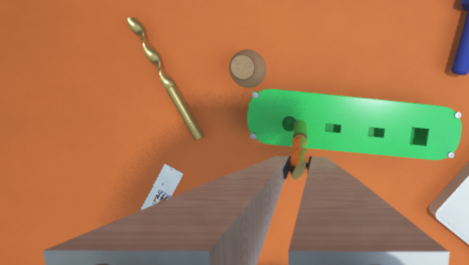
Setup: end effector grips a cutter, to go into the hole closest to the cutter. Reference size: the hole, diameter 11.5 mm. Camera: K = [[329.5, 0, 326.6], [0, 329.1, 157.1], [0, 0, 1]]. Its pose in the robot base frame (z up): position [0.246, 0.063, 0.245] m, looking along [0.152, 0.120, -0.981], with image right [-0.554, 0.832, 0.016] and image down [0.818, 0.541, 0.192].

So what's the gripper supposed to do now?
Tilt the cutter's tail end 3.2° left and 5.5° up in the image, pivoting on its leading end. Move the cutter 8.2 mm left and 1.1 mm up in the image. Then push it straight in.
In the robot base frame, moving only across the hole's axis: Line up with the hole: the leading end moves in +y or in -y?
-y
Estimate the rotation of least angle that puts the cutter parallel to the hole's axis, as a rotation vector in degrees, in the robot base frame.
[6, -3, 0]
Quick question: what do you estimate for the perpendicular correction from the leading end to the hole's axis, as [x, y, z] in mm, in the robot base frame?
[3.6, -7.4, 0.0]
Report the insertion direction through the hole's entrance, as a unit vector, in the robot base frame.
[0.00, 0.00, -1.00]
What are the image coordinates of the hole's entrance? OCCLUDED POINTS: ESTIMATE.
(289, 124)
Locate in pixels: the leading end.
(300, 125)
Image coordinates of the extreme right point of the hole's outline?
(297, 123)
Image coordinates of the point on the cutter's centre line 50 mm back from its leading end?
(299, 141)
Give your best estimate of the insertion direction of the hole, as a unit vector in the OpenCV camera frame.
[-0.02, -0.19, 0.98]
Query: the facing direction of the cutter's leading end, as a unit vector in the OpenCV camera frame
[-0.07, -0.28, 0.96]
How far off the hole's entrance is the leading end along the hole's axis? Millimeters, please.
Hard to tell when looking along the axis: roughly 0 to 21 mm. A look from the side would settle it.
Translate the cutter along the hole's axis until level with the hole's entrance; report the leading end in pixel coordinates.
(300, 125)
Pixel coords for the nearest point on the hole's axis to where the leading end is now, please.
(289, 124)
